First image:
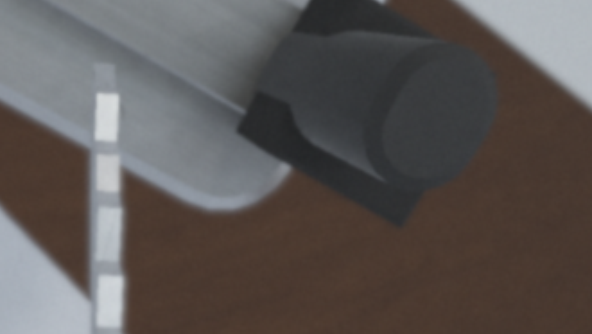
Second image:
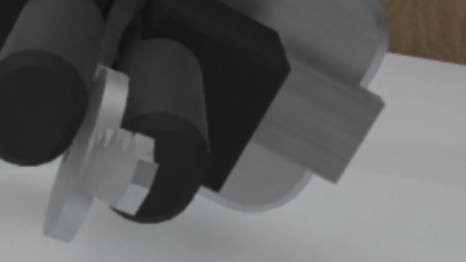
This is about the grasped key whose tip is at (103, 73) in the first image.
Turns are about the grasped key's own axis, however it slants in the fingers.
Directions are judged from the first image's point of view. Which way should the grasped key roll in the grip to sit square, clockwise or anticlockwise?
anticlockwise
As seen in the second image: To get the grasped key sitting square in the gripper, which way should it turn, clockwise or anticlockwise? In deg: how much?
6° clockwise
